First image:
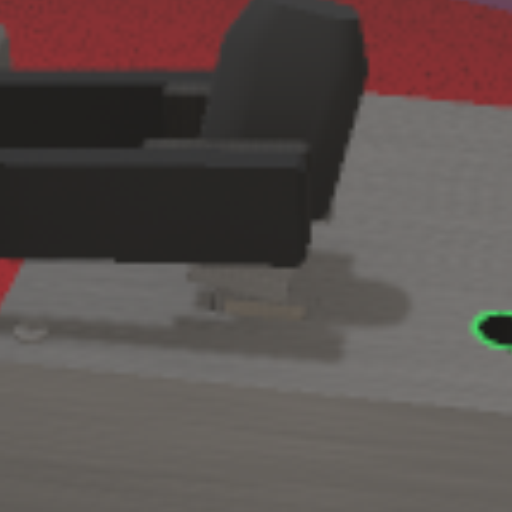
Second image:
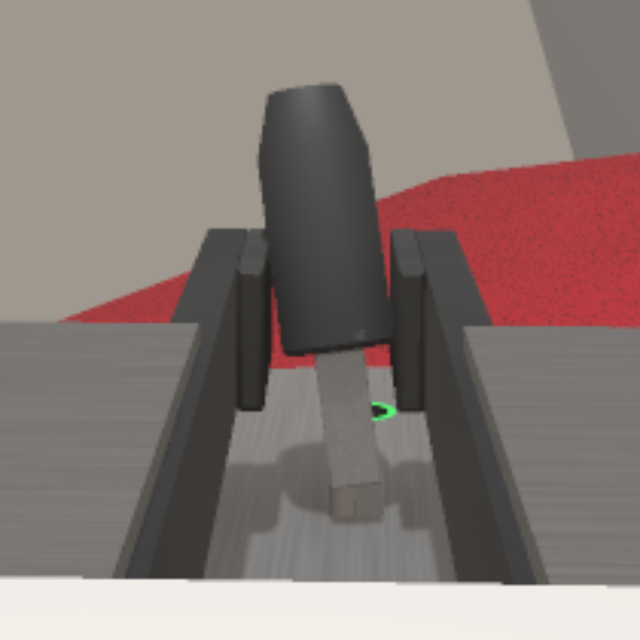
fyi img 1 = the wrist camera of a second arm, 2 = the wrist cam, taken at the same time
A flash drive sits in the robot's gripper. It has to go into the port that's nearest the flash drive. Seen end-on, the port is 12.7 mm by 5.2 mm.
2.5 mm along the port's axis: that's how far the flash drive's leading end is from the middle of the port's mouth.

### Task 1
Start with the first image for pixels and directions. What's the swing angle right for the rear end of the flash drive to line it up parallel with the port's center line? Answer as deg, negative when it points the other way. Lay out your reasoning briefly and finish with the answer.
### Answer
Leading end at (236,285)
30 mm back along its center line: (295,54)
If it were straight, that would be at (240,56)
The difference has a component of 55.2 px right
At about 9.12 px/mm, that's 55.2 / 9.12 = 6.1 mm
Its rear end leans asin(6.1 / 30) = 12° that way, so its leading end points left
Answer: -12
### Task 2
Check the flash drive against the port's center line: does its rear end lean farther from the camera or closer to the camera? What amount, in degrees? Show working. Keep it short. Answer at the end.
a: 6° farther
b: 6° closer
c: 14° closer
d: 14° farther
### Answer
If it were straight, the flash drive would be seen about 57° from end-on
It's seen about 63° from end-on
Its rear end leans 63 - 57 = 6° farther from the camera, so its leading end points closer to the camera
Answer: a
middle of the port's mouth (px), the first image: (263,304)
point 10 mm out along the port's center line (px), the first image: (265,233)
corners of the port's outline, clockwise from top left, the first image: (215,288), (317,298), (313,322), (208,311)
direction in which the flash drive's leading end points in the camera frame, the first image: [-0.22, 0.80, 0.56]
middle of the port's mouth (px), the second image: (356,494)
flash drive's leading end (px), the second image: (356,479)
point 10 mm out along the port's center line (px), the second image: (353,390)
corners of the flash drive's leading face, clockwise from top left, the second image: (333,475), (380,469), (382,483), (331,490)
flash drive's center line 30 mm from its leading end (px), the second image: (314,159)
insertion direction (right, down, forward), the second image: [0.03, 1.00, 0.07]
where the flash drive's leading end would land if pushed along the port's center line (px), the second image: (357,505)
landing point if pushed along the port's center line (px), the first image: (236,302)
